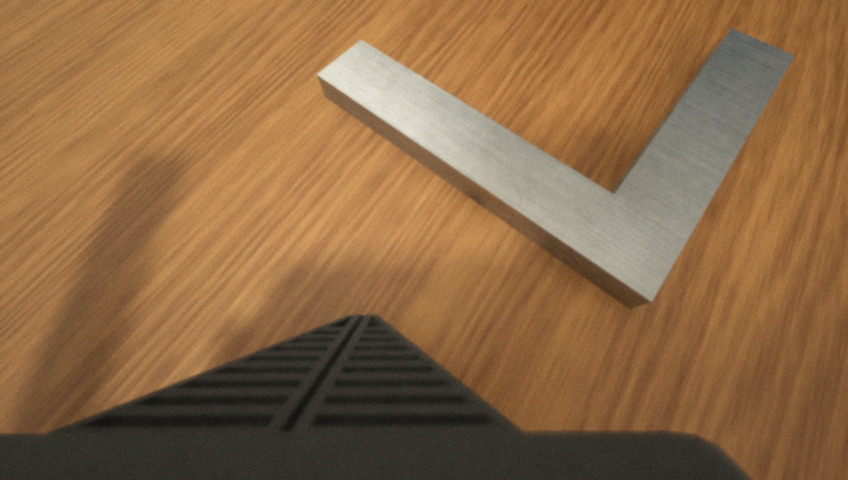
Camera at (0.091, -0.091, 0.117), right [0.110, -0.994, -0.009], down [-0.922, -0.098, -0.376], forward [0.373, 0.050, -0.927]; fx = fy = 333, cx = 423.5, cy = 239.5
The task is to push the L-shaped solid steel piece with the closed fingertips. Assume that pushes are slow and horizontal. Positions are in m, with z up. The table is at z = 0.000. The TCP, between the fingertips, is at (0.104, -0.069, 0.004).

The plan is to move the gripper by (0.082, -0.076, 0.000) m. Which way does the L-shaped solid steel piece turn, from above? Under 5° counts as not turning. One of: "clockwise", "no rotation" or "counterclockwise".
no rotation
